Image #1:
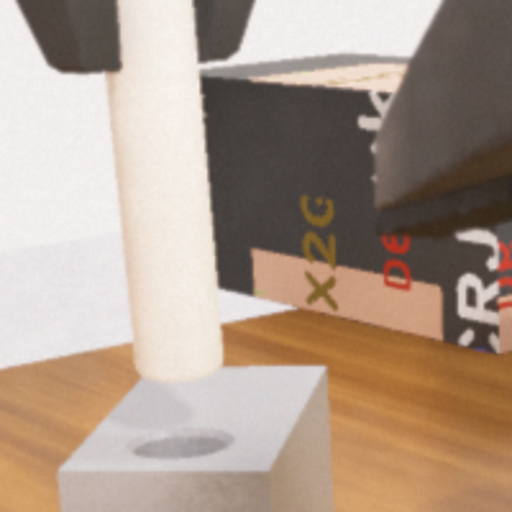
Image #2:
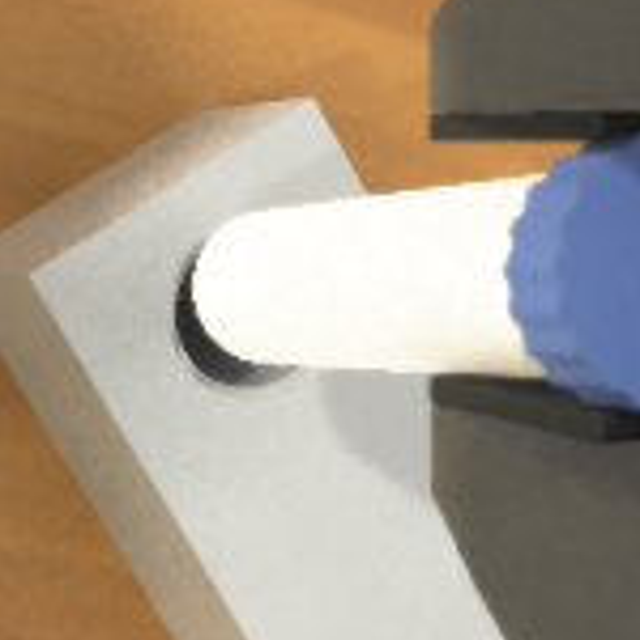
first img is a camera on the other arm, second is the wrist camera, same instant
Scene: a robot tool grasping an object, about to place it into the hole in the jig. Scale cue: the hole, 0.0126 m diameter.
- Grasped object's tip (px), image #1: (180, 370)
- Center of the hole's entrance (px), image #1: (180, 443)
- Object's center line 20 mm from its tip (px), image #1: (165, 218)
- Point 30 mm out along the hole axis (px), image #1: (163, 219)
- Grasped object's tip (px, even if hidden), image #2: (262, 287)
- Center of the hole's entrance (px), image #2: (253, 311)
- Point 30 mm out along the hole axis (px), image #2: (404, 330)
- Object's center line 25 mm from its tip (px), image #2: (389, 282)
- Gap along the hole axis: 11.0 mm
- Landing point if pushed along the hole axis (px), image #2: (214, 282)
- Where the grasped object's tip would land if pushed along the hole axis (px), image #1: (186, 451)
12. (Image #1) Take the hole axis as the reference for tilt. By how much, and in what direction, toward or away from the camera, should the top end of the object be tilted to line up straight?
3° away from the camera
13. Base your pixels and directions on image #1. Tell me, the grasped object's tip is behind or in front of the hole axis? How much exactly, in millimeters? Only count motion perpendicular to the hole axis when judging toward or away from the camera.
In front, 4.0 mm
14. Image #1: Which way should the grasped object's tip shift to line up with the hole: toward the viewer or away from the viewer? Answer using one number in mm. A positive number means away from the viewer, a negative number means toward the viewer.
+4.0
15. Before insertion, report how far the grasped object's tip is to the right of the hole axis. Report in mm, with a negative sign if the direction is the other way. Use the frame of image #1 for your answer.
+0.7
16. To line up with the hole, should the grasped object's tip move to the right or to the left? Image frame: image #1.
Left
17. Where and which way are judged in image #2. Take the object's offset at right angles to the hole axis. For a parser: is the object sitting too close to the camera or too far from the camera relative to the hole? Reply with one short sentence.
It is too close to the camera.
